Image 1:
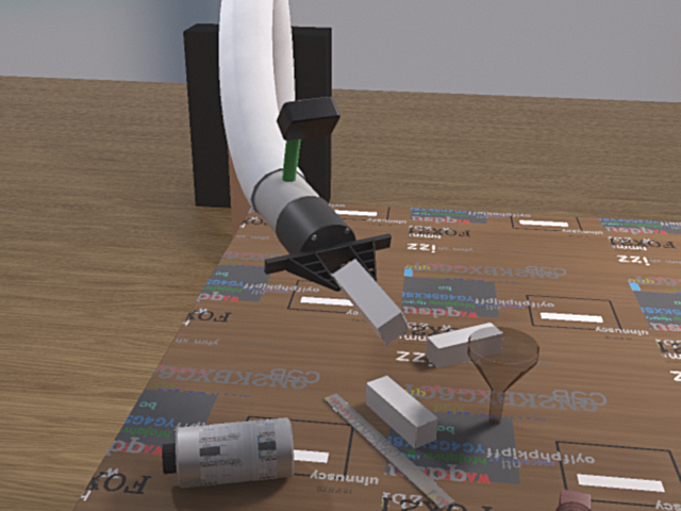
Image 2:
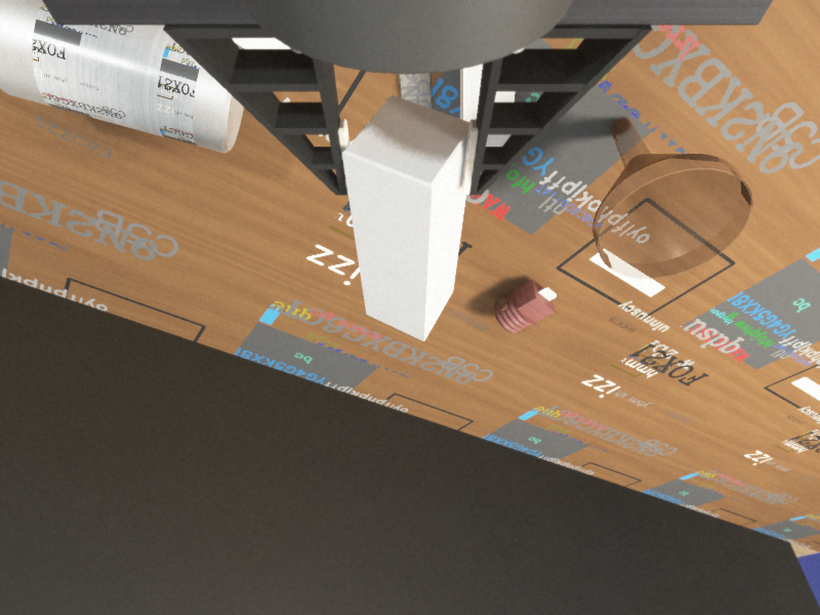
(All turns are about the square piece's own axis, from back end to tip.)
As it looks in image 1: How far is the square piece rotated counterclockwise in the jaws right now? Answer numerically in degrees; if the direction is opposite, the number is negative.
+28

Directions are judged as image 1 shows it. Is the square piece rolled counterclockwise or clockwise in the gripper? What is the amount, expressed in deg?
28 deg counterclockwise
